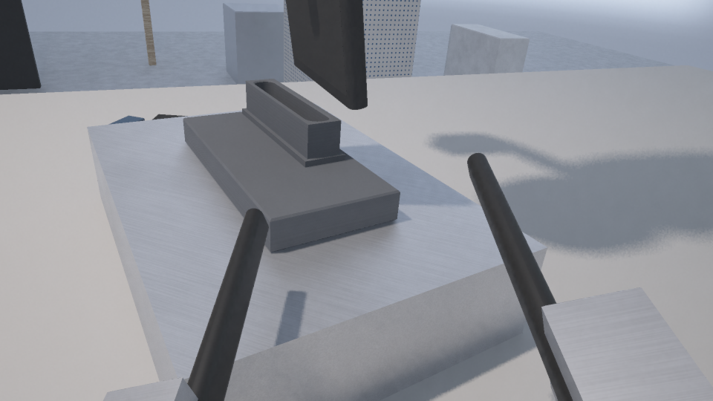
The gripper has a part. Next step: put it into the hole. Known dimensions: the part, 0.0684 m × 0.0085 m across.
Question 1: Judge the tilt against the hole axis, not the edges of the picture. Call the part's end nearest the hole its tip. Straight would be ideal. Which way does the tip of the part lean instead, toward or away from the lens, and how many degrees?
Away from the lens, 6°

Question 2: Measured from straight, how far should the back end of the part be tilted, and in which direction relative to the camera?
6°, away from the camera

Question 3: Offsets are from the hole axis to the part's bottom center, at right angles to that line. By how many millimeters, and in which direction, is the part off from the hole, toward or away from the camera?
19.3 mm toward the camera

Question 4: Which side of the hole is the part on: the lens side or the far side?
the lens side

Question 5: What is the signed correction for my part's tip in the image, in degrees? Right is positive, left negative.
-8°

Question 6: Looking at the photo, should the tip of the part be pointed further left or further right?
It should be pointed further left.

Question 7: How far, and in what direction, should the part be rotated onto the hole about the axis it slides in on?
5 degrees counterclockwise

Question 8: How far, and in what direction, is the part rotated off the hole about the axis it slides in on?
5 degrees clockwise

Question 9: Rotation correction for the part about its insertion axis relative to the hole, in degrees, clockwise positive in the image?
-5

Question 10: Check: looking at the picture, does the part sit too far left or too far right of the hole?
Too far right

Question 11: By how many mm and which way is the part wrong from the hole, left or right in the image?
18.1 mm right
